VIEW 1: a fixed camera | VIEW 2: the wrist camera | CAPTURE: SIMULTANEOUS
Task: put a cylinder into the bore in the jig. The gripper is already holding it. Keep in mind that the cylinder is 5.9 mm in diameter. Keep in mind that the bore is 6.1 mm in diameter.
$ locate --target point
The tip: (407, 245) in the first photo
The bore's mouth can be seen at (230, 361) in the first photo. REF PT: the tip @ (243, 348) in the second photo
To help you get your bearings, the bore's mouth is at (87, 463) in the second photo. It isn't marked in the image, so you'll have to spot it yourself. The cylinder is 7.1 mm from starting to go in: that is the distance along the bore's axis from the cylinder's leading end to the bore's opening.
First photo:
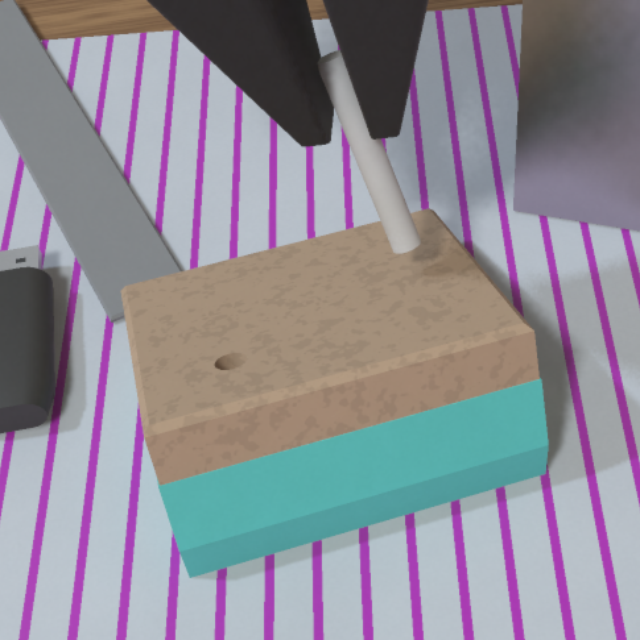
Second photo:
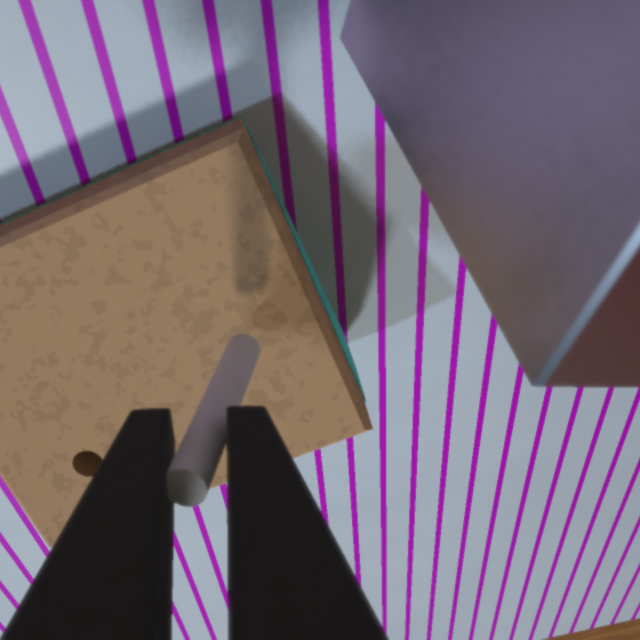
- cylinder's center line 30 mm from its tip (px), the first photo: (350, 105)
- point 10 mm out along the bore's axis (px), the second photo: (79, 495)
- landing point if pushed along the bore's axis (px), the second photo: (243, 330)
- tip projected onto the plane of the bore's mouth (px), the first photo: (412, 278)
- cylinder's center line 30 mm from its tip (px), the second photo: (202, 446)

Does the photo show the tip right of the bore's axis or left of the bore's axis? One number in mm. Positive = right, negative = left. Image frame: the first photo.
37.4

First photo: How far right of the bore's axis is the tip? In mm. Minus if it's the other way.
37.4

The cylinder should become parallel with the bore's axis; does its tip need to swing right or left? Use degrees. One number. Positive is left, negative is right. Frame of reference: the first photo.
11.5

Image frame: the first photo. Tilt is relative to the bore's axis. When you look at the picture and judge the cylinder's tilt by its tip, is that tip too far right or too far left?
The tip is too far right.

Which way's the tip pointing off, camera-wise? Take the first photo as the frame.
Toward the camera.

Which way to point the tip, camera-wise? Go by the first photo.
Away from the camera.

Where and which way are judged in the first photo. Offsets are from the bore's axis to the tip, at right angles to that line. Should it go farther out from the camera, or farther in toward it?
Farther in toward the camera, 18.6 mm.
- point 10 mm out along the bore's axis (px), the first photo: (218, 314)

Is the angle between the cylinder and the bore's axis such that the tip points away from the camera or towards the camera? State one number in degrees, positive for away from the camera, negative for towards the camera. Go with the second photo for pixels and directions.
-2.3

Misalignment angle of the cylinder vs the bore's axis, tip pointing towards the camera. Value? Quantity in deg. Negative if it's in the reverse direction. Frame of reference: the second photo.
2.3

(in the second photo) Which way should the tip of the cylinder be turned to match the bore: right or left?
Left

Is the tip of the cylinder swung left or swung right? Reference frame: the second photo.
It's swung right.
